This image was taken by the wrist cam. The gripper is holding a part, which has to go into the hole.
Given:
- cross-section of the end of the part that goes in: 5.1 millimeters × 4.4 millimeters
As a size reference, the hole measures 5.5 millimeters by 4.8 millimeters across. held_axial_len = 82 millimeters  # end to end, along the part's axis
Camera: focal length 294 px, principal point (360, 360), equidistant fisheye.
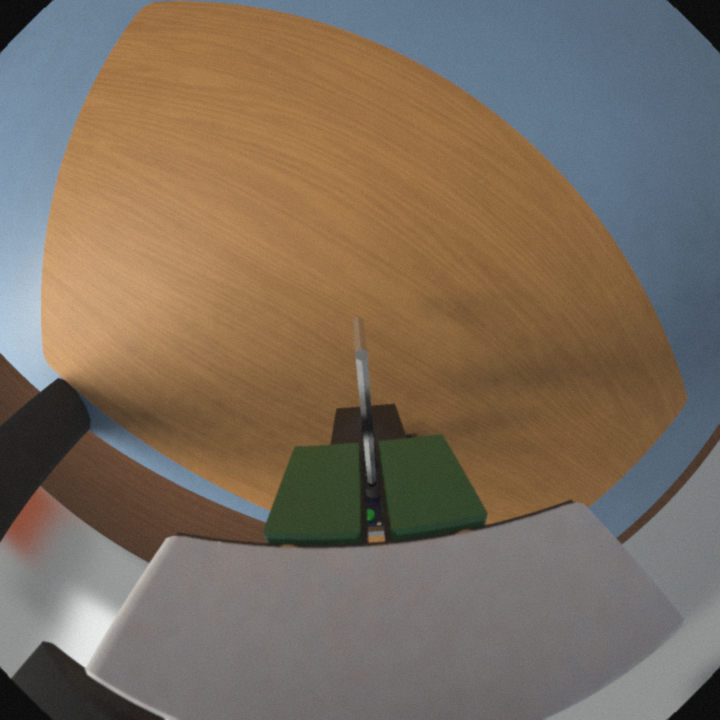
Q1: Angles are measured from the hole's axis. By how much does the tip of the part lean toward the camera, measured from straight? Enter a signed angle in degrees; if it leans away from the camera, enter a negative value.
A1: -5°
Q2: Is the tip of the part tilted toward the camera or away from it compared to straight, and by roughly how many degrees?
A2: Away from the camera, 5°
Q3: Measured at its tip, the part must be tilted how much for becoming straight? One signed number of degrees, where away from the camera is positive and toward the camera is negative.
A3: -5°
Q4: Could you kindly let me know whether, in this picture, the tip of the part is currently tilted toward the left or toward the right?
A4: The tip is tilted toward the left.
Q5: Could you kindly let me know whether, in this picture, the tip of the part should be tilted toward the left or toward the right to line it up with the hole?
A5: The tip should be tilted toward the right.
